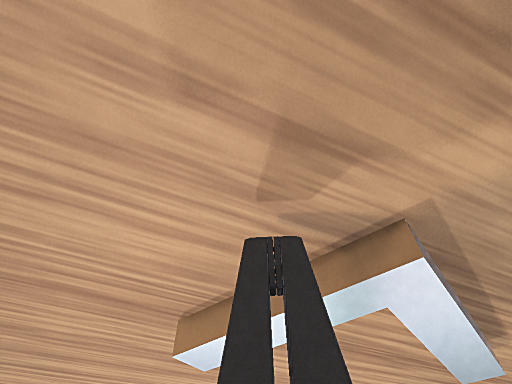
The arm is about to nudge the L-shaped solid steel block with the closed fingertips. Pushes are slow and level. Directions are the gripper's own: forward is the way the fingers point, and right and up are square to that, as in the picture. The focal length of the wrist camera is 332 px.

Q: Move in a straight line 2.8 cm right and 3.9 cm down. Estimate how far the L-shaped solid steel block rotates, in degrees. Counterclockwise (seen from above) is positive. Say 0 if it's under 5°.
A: 0

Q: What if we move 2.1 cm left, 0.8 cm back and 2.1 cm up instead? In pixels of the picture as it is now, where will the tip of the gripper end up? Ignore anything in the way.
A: (188, 212)

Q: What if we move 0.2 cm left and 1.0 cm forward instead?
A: (264, 217)
